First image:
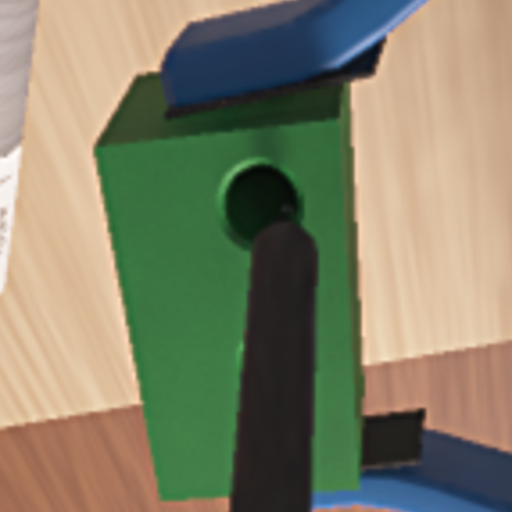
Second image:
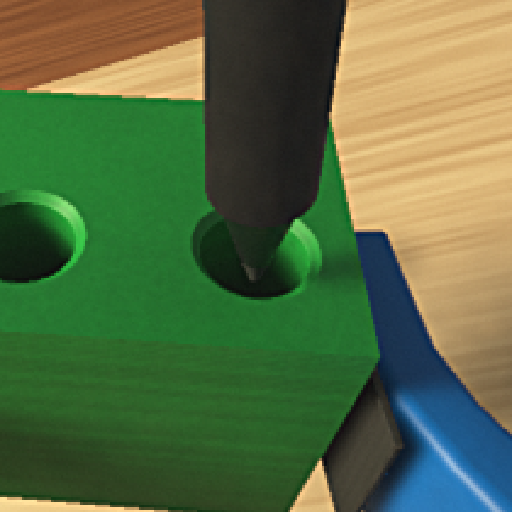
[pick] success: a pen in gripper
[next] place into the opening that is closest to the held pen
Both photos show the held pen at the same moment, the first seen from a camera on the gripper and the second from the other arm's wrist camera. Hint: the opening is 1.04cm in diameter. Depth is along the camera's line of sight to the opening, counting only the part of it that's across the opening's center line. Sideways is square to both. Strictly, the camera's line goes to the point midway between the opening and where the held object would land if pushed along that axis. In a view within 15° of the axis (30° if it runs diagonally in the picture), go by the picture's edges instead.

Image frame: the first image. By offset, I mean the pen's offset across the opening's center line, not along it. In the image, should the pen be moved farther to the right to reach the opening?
No

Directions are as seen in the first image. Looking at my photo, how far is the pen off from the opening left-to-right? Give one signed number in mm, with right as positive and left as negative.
+3.6 mm

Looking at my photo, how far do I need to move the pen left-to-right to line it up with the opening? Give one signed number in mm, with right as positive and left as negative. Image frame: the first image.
-3.6 mm

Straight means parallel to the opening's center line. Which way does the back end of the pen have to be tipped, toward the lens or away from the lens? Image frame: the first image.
Toward the lens

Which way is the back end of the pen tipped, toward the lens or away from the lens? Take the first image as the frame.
Away from the lens

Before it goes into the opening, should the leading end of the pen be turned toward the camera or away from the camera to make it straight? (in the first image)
away

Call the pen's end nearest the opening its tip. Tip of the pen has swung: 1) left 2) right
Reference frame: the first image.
1

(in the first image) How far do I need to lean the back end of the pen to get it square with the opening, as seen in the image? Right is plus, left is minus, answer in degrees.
-4°

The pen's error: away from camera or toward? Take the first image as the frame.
Toward the camera.
